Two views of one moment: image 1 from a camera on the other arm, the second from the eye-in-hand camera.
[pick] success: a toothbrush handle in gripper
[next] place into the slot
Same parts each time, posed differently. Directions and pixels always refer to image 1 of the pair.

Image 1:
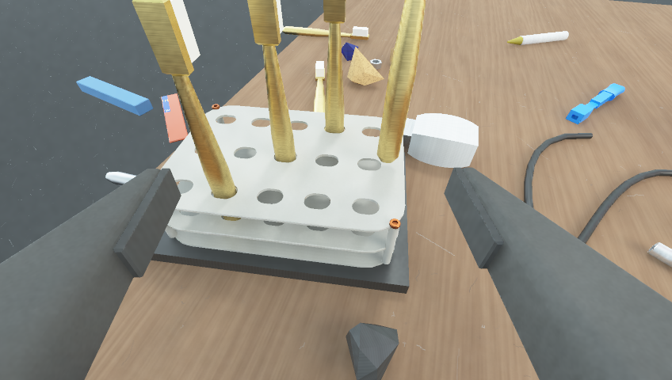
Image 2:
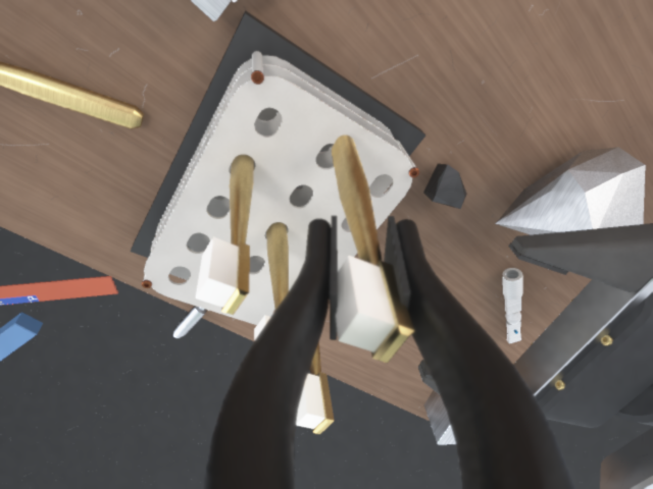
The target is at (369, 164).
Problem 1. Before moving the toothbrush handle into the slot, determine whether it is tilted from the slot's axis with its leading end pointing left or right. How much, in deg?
left, 1°

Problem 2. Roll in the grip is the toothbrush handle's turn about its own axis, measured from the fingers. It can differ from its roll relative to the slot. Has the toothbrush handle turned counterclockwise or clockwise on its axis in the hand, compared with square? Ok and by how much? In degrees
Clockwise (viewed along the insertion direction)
clockwise, 27°

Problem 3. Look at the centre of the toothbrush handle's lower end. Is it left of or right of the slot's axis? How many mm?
right, 10 mm

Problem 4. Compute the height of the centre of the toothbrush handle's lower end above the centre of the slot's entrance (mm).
5 mm

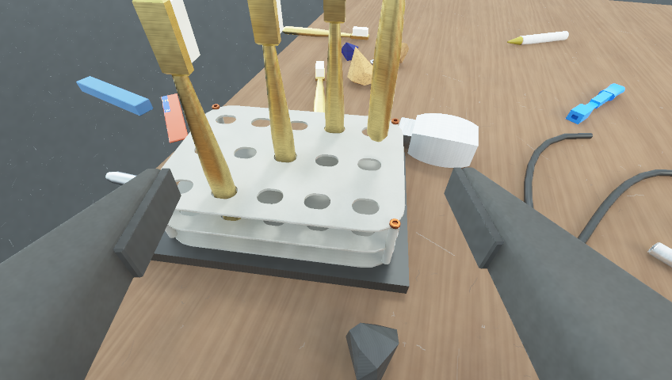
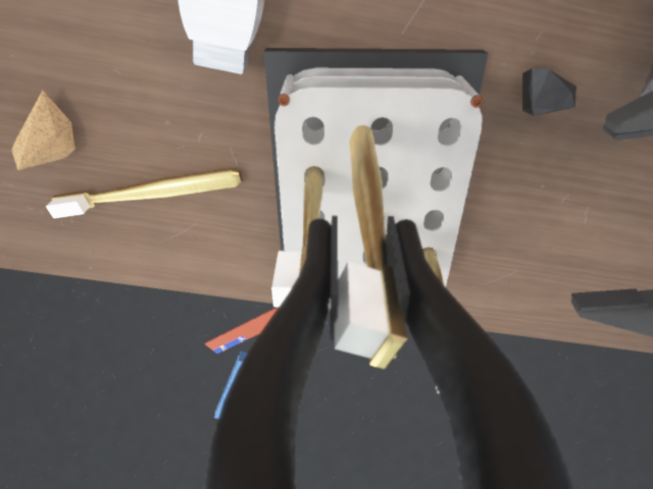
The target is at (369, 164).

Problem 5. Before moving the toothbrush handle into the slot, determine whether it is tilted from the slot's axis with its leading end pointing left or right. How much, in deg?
0°

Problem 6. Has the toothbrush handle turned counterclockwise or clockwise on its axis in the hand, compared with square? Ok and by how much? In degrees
clockwise, 21°

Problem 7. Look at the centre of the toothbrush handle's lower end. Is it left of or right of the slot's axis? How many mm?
right, 2 mm

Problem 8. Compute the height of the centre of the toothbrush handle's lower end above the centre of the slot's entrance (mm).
11 mm

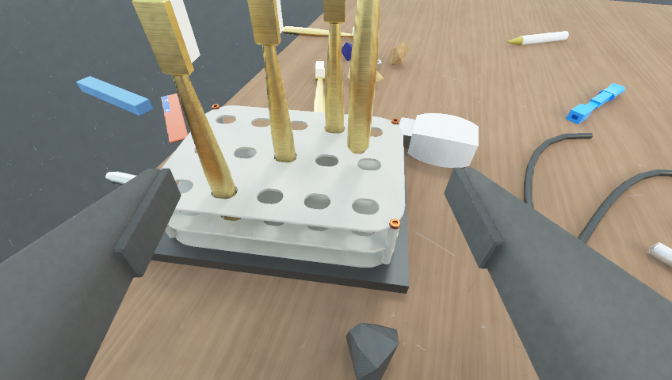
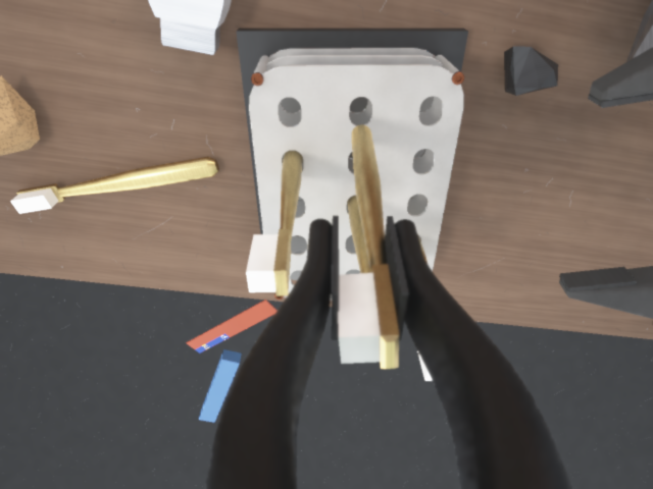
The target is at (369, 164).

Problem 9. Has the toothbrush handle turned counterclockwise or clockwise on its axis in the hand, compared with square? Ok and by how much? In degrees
counterclockwise, 5°

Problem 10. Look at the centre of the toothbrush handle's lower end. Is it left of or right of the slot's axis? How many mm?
left, 8 mm

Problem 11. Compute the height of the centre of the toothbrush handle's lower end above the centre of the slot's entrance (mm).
9 mm

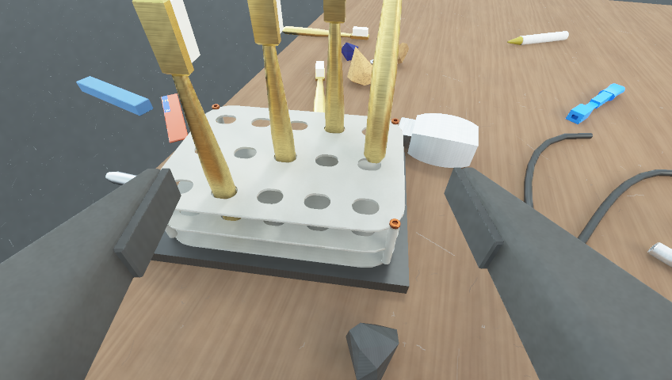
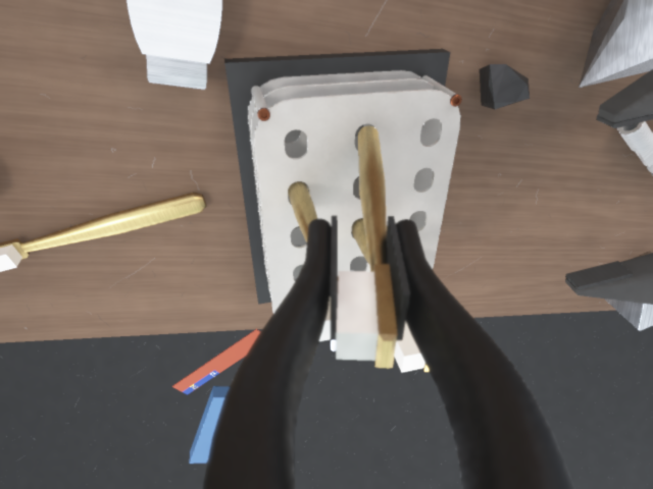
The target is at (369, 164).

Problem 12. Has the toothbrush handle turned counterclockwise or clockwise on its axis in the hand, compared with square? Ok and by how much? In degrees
0°

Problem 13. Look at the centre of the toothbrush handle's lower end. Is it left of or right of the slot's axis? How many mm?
right, 2 mm

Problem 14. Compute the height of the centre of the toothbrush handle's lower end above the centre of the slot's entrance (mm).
3 mm
